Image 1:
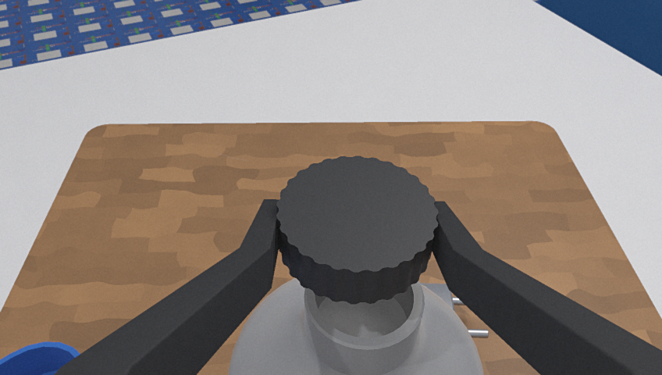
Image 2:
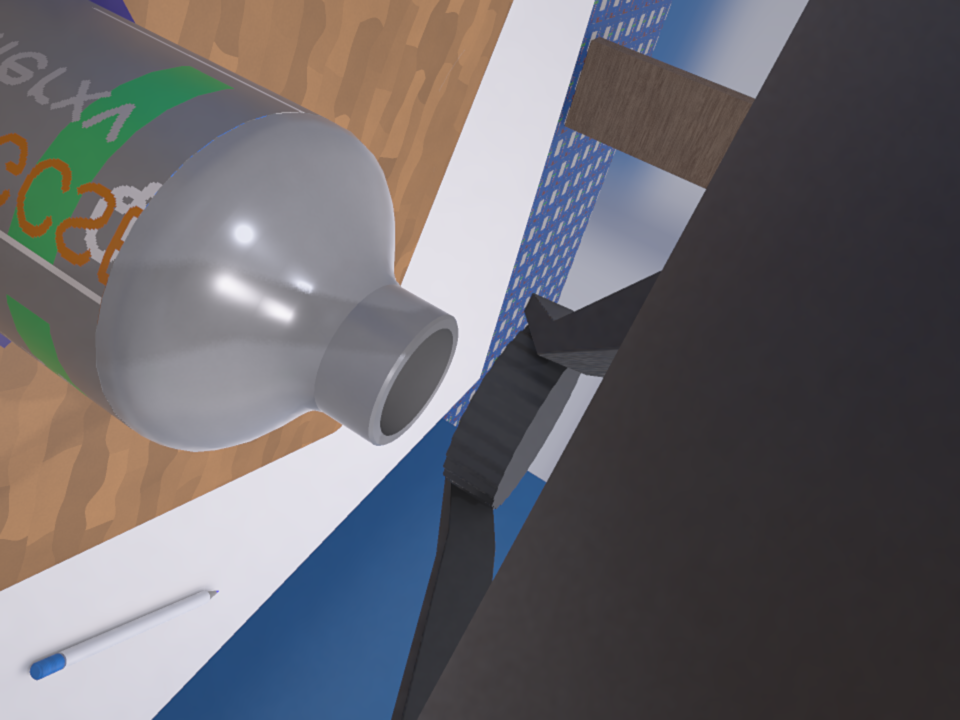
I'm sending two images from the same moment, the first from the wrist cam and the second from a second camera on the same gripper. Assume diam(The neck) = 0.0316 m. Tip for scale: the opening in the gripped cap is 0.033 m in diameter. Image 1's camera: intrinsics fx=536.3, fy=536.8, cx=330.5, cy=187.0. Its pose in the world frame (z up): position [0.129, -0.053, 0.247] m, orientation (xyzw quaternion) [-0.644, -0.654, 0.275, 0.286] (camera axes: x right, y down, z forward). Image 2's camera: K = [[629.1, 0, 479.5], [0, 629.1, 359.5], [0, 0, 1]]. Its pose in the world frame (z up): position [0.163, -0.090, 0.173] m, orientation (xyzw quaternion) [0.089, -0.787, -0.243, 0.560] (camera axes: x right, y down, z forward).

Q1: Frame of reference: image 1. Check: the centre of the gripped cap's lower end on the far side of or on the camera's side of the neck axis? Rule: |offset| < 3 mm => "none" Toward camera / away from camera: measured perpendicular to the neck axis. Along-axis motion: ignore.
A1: far side
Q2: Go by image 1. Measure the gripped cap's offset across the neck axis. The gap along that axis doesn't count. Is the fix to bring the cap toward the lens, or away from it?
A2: Toward the lens, 4.9 mm.
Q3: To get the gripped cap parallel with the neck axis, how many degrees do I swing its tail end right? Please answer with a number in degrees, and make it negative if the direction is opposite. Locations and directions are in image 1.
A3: 0
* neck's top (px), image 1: [364, 293]
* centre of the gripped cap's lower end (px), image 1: [354, 240]
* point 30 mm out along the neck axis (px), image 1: [372, 214]
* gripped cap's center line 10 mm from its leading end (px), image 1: [356, 212]
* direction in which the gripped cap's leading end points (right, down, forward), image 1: [-0.02, 0.73, 0.69]
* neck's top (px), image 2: [418, 382]
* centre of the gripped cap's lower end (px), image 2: [494, 401]
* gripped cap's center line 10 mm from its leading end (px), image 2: [534, 425]
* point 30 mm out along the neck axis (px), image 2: [541, 457]
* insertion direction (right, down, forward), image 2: [-0.84, -0.48, 0.25]
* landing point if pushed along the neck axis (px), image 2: [434, 366]
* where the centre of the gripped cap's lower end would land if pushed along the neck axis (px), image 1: [351, 277]
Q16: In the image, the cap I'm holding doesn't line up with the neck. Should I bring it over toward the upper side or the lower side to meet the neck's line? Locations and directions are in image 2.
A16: lower
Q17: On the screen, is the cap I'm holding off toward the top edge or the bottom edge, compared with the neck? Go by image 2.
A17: top
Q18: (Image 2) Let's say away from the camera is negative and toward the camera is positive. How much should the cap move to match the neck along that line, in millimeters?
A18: +3.8 mm
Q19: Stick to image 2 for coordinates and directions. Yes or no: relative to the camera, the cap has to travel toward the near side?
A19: Yes
